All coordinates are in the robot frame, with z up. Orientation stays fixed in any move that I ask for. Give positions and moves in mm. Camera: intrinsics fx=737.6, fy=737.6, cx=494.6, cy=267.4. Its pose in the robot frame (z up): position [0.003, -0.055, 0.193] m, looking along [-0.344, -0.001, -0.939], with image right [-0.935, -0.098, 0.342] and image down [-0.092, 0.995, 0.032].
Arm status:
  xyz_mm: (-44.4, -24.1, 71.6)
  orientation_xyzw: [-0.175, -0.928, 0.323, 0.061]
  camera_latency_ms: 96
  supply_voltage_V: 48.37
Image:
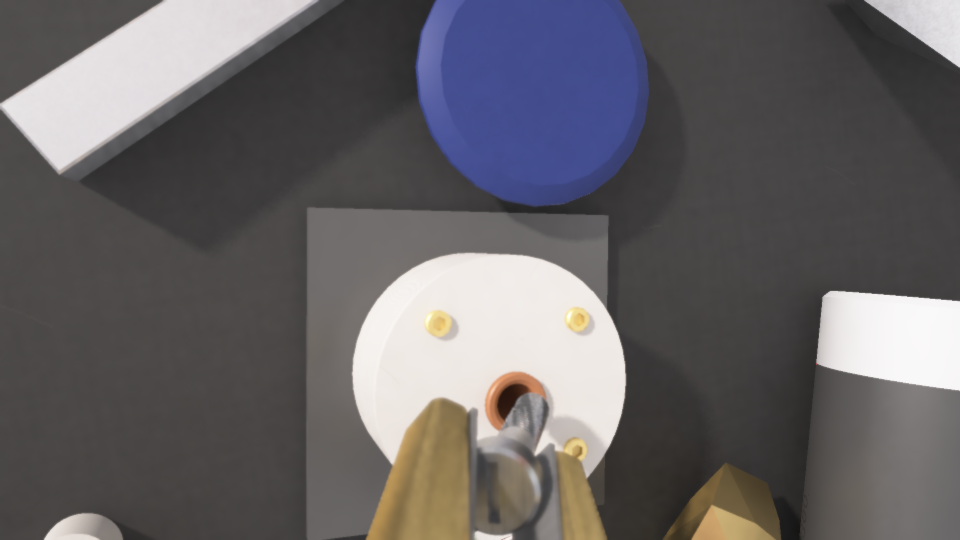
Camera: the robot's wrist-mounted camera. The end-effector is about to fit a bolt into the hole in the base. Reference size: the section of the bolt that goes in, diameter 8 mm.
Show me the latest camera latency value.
96 ms
